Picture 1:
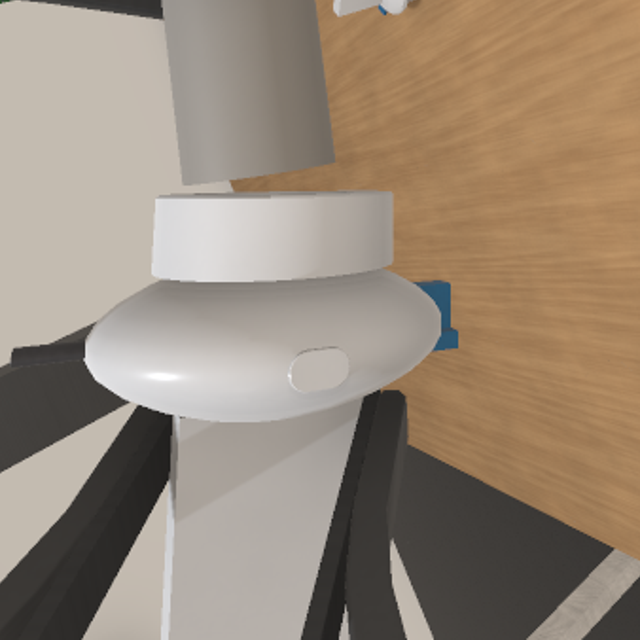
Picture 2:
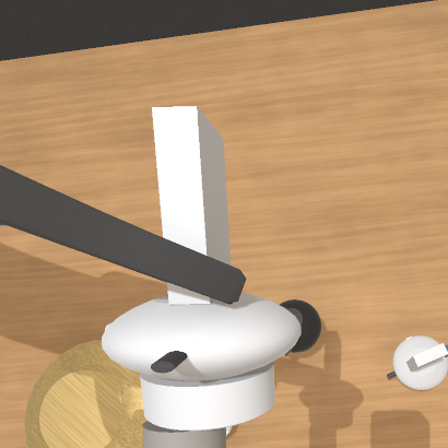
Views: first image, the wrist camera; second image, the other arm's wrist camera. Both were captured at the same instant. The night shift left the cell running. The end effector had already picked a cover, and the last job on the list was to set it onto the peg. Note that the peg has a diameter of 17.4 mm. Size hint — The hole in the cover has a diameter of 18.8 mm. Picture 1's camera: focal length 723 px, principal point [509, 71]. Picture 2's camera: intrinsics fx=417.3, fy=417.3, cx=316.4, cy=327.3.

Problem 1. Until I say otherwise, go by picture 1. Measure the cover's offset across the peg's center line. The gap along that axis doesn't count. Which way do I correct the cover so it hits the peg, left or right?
left

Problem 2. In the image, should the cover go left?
Yes

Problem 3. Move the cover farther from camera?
No

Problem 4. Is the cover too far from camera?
Yes

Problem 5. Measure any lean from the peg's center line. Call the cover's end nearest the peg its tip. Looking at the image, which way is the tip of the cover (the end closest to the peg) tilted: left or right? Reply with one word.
right

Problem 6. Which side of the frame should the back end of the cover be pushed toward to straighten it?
Right

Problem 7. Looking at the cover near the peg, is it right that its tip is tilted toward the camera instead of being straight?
No

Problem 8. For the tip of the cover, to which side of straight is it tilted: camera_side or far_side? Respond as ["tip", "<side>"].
["tip", "far_side"]
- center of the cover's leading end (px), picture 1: [279, 193]
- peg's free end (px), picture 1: [261, 173]
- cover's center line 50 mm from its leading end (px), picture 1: [266, 623]
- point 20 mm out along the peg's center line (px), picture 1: [281, 341]
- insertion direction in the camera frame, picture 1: [-0.14, -0.99, 0.06]
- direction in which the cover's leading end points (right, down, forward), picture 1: [-0.01, -0.99, 0.14]
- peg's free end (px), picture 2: [185, 421]
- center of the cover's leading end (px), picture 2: [211, 404]
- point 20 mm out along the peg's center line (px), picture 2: [183, 330]
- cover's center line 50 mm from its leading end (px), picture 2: [195, 172]
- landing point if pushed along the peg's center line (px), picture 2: [212, 417]
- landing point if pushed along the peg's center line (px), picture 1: [277, 169]

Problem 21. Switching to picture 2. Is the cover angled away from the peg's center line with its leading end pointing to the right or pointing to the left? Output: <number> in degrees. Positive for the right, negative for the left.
+3.1
